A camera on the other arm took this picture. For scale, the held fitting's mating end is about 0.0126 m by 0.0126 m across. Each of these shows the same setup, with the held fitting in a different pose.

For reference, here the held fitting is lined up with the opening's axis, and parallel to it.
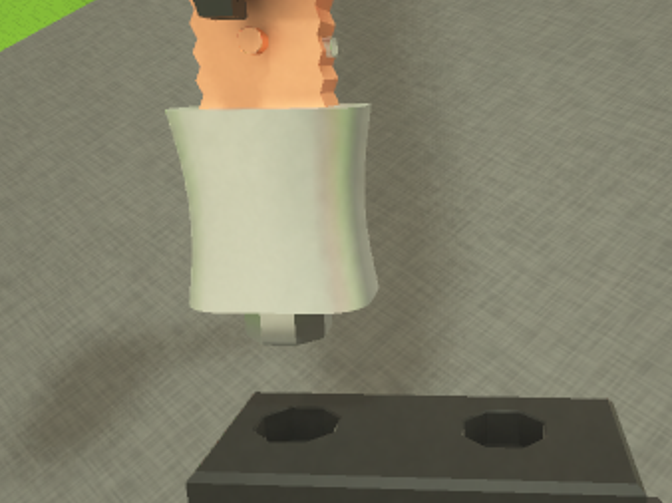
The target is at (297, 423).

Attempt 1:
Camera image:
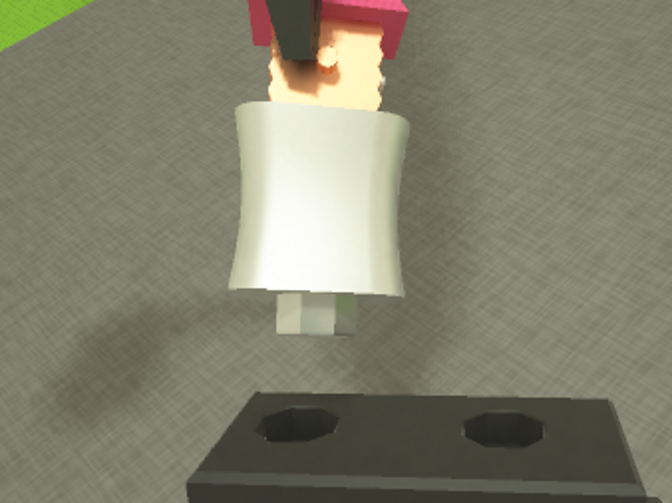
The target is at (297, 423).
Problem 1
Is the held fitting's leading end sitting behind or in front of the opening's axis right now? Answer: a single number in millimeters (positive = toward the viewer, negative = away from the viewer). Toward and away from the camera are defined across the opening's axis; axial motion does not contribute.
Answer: -1
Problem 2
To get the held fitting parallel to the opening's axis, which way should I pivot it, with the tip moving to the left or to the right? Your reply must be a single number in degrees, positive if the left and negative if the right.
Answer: -6

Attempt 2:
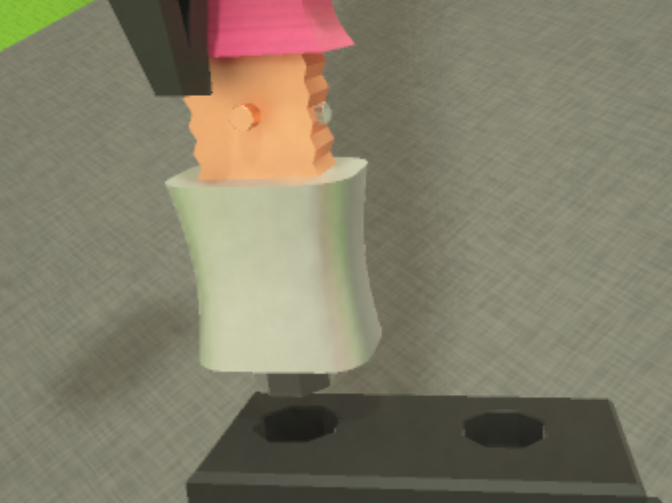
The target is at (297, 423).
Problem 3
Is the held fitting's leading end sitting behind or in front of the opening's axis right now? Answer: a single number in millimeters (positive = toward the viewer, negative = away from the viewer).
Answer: -2
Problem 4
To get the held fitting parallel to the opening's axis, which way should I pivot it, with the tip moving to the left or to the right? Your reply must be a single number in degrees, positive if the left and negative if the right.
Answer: 3

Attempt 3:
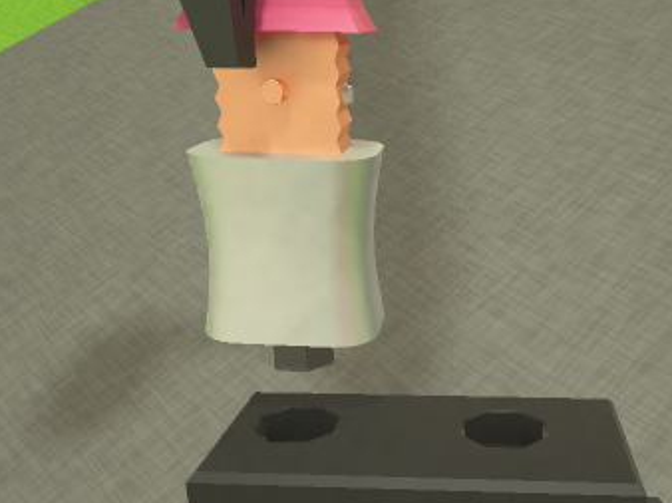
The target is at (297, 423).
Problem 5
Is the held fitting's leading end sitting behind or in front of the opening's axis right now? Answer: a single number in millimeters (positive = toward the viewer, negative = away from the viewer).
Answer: -5
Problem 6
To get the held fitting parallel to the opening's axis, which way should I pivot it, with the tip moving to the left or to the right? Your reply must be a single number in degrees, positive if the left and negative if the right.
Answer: -1

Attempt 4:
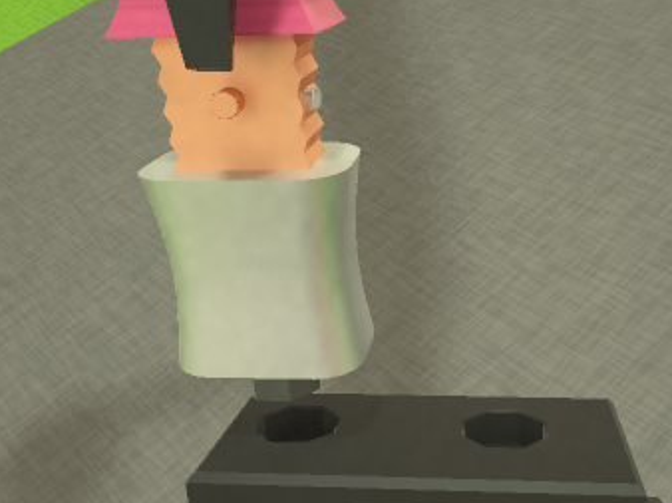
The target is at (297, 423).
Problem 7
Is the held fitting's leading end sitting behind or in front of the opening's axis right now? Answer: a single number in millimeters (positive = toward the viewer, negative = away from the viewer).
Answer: 5
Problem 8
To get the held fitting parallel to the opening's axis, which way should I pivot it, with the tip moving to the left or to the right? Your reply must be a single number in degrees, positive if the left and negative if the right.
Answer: 3

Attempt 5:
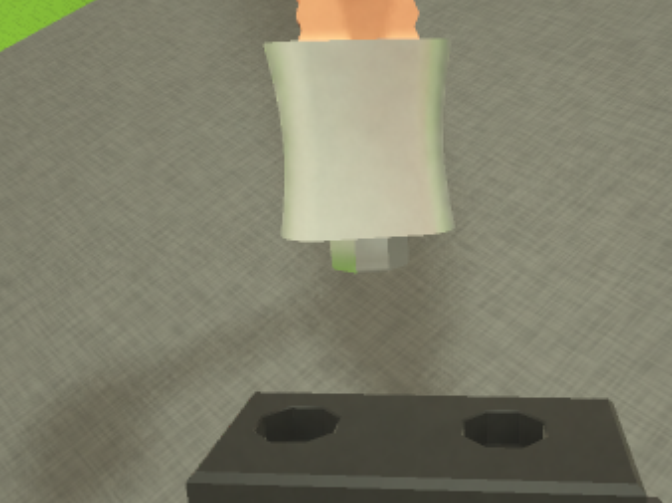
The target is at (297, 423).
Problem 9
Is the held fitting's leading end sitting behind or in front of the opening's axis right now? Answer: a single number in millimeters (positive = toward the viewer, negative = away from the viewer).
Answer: -7
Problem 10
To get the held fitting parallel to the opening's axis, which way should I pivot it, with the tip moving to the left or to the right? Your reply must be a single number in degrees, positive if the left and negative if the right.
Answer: 1

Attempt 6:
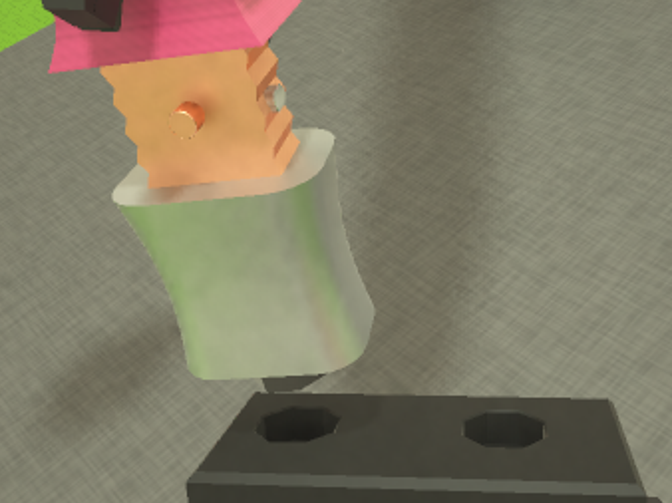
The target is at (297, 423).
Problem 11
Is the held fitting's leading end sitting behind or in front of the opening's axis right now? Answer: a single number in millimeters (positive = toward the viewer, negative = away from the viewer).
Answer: 3
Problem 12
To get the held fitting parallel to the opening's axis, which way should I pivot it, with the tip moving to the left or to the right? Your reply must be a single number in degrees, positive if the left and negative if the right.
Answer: 11

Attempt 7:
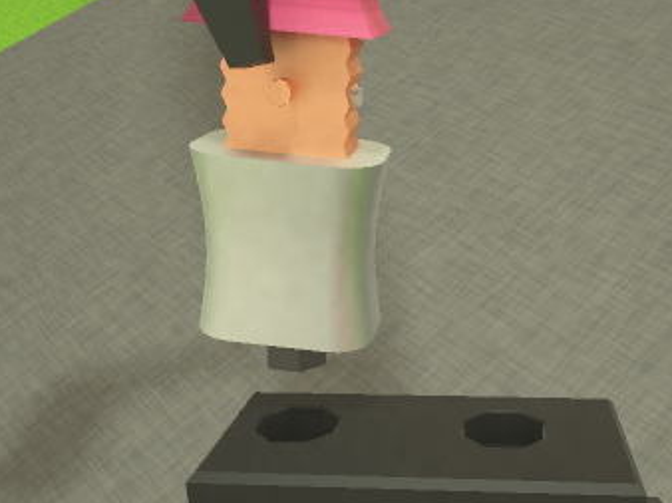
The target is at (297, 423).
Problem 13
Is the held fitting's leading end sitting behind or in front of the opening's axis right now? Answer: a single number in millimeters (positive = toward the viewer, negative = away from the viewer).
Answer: -4
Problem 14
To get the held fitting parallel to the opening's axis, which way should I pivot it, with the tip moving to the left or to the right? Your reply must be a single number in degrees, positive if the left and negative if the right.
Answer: -4
